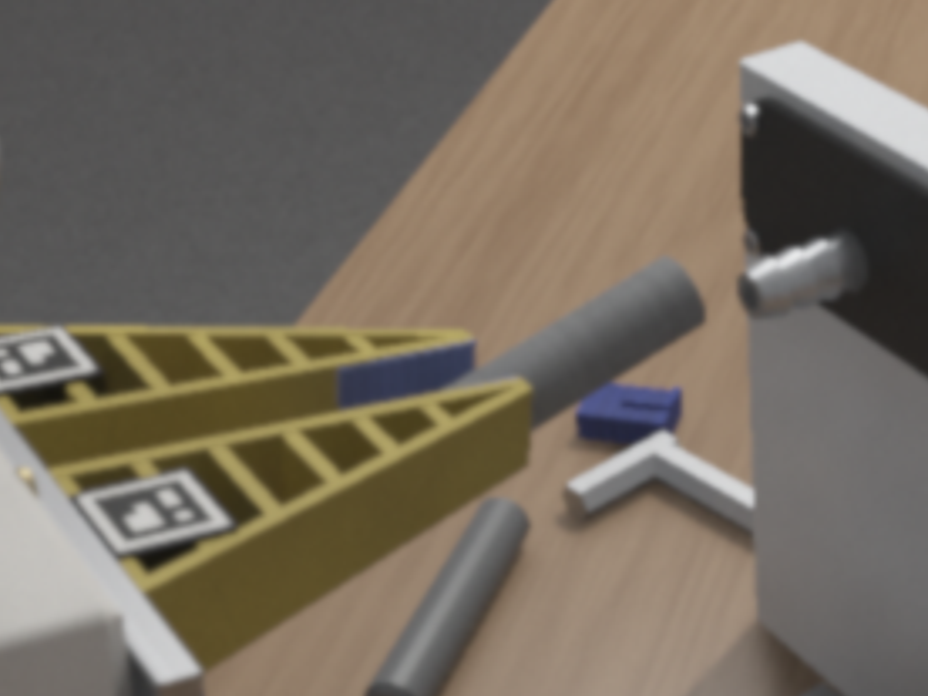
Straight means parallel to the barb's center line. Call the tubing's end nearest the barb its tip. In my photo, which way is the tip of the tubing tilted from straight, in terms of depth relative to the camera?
Toward the camera

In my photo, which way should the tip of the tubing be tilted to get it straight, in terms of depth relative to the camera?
Away from the camera

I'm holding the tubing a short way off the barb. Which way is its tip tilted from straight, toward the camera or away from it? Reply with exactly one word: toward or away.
toward

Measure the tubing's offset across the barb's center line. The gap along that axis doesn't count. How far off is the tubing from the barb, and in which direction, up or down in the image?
4.7 mm up

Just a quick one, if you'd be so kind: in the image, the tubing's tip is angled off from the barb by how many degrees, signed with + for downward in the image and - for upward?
-11°

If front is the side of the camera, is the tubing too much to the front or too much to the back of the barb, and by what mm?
Too much to the back, 2.6 mm.

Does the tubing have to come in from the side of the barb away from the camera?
Yes
